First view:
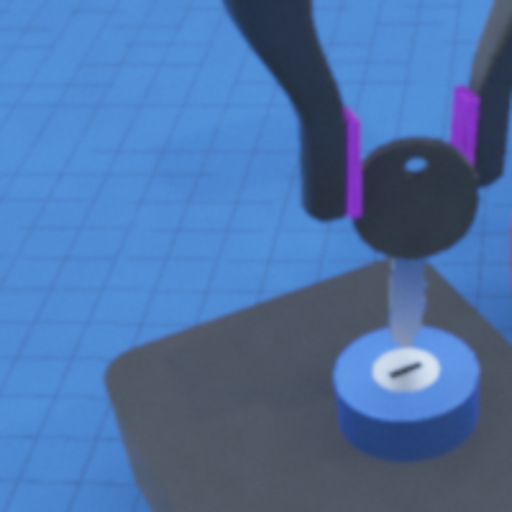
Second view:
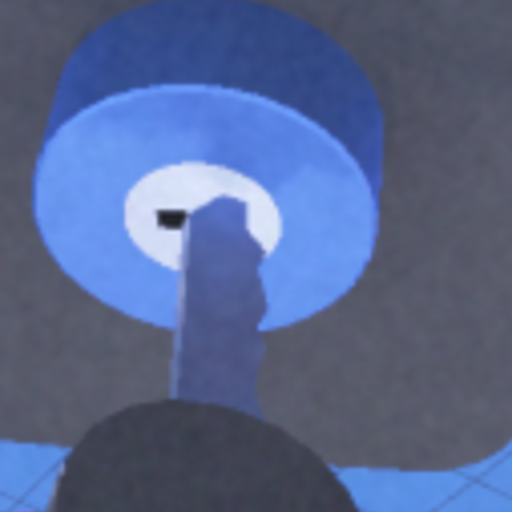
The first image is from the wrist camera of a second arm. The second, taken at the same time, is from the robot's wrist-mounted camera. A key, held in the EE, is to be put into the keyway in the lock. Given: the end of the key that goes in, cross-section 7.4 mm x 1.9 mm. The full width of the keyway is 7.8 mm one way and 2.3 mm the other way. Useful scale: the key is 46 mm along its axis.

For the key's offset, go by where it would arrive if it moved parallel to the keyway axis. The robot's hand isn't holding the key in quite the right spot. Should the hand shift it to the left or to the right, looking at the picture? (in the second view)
It should shift it to the left.
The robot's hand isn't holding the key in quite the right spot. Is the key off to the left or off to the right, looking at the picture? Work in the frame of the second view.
It's off to the right.
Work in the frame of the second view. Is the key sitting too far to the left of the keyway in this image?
No
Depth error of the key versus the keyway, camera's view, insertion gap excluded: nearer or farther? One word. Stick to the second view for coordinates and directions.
nearer
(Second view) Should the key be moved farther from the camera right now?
Yes
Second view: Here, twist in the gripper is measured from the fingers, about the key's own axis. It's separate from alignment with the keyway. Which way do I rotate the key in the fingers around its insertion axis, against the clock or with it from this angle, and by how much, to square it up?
Against the clock, 18.4°
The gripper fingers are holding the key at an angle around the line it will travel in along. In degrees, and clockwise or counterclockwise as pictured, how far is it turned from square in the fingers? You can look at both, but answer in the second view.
18.4 degrees, clockwise
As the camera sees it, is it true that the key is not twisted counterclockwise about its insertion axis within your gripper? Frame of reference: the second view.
Yes
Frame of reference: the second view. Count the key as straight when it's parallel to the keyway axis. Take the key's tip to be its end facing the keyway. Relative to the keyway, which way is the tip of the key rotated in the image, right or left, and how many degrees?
Left, 4.3 degrees
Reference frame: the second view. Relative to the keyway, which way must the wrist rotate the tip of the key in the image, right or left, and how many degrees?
Right, 4.3 degrees
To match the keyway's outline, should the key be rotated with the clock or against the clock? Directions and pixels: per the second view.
against
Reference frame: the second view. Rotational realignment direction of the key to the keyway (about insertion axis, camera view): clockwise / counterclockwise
counterclockwise
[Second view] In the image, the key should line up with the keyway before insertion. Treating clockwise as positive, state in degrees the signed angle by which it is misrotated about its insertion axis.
+22.8°
